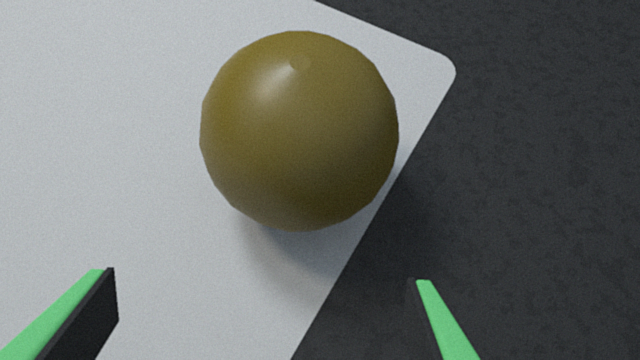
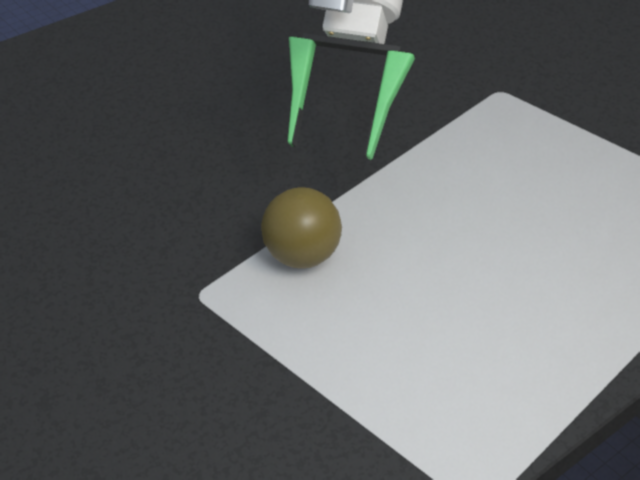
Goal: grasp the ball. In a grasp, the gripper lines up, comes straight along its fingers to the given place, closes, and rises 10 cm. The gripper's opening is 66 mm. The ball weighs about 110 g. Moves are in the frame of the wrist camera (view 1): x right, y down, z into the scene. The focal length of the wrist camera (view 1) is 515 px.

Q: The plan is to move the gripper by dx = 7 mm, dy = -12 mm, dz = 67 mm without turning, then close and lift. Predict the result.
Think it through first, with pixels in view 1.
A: Open fingertips: [210, 219] and [392, 225]
Their height above the table: 16 mm
Way in: clear.
The fingers overlap it by 17 mm from their tips.
They only catch its edge, so the first finger pushes it aside.
Answer: A finger catches its edge, and pushes it aside.
